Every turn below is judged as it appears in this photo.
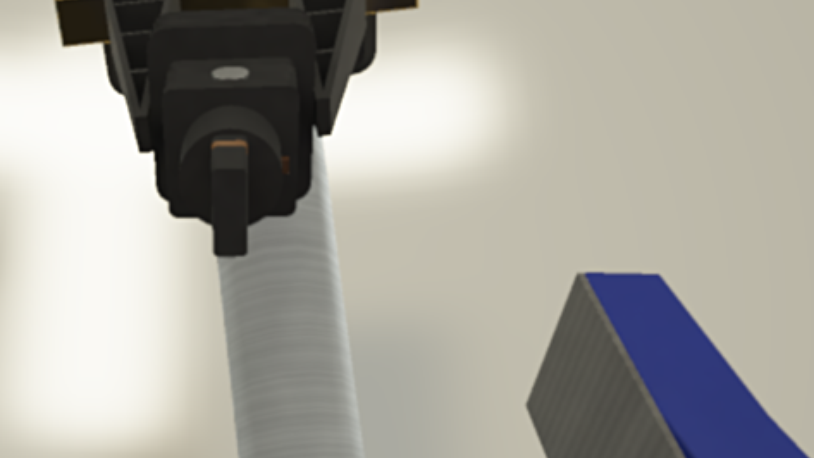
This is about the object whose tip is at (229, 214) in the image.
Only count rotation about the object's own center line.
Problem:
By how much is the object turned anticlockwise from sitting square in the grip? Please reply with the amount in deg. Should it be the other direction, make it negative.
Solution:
-4.1
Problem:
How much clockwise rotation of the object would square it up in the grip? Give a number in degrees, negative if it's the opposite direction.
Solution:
-4.1
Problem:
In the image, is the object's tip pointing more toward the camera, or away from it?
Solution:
Toward
